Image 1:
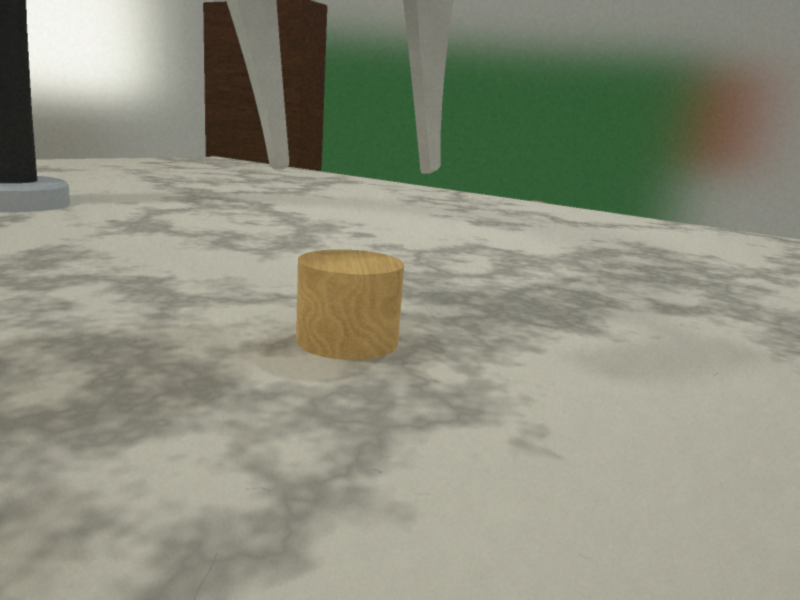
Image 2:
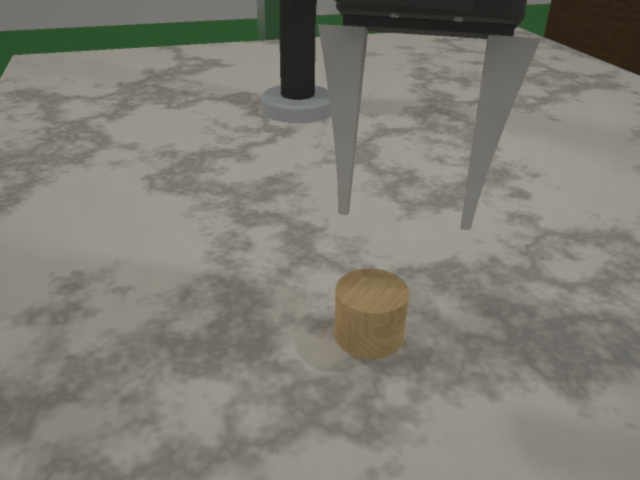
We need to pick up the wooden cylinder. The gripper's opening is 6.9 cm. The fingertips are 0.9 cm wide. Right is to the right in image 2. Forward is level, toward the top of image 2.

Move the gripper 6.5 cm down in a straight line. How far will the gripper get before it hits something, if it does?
All the way
